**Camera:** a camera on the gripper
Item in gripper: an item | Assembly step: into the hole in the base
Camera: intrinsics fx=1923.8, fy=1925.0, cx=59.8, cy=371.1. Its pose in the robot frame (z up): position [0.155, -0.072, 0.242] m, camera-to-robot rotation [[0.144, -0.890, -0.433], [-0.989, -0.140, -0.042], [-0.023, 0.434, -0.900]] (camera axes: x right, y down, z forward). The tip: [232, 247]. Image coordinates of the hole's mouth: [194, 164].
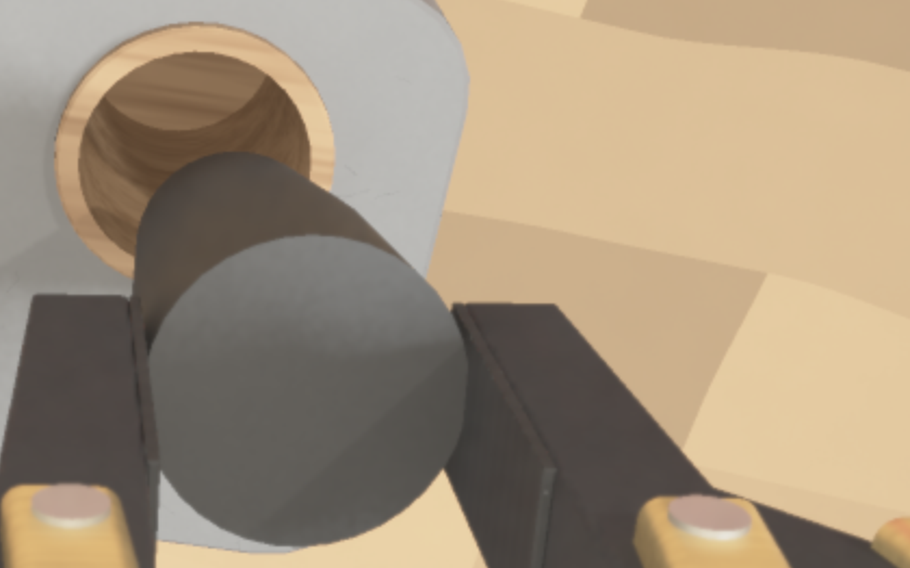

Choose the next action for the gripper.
Swing the item's rear end 5° left and 7° away from the camera, pivoting on its tip. Move the item 2.6 mm left and 5.3 mm toward the camera. Then slide it straight in.
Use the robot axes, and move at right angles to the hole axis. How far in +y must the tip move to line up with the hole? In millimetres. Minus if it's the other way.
4.1
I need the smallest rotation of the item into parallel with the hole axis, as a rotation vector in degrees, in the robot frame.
[-2, -8, 0]
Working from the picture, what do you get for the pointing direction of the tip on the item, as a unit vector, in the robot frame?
[-0.15, 0.04, -0.99]
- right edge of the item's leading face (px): [328, 231]
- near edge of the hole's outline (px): [178, 53]
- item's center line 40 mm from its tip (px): [294, 372]
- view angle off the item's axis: 16°
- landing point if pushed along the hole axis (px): [226, 209]
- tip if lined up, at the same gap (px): [198, 200]
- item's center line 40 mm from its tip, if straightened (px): [261, 438]
